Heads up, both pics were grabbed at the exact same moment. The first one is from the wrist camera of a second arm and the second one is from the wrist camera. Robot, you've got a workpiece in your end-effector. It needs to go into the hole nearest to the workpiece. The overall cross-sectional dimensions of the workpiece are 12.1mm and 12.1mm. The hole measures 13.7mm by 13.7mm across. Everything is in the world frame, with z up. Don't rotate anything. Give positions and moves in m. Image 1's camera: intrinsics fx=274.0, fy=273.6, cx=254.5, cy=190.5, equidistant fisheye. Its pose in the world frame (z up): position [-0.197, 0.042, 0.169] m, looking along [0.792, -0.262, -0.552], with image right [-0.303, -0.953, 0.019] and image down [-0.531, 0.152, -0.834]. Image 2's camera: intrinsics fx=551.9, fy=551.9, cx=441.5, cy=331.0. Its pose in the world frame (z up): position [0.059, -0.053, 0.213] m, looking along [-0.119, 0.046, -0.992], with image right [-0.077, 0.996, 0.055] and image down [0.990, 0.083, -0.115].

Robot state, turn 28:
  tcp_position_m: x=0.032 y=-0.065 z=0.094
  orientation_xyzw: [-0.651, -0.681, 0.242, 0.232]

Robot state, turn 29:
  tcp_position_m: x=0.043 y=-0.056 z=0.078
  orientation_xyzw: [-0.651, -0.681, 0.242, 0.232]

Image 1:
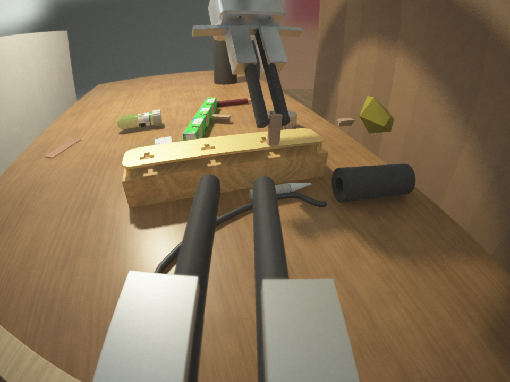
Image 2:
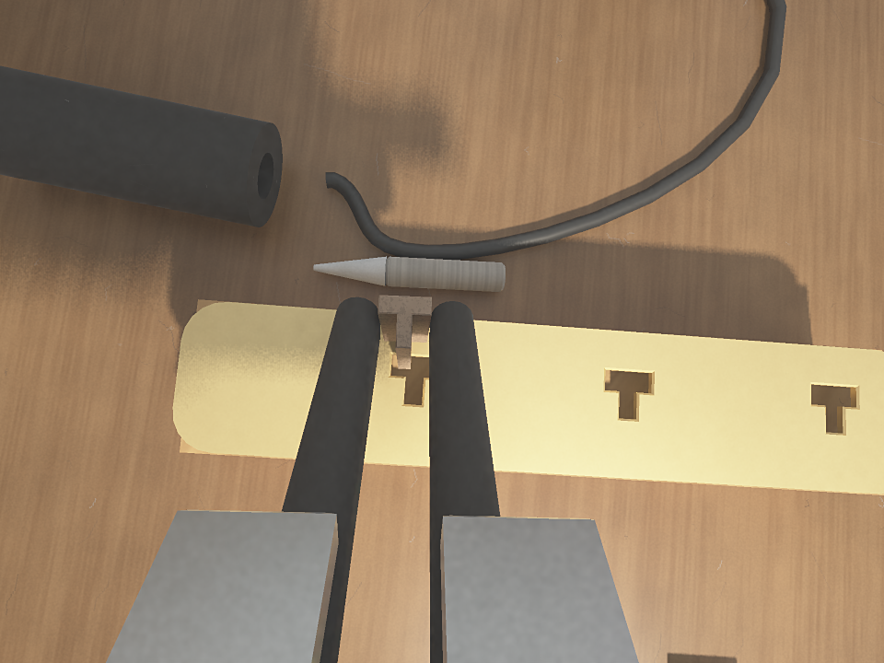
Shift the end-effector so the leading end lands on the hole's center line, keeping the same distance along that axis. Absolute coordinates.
x=0.052 y=-0.053 z=0.078
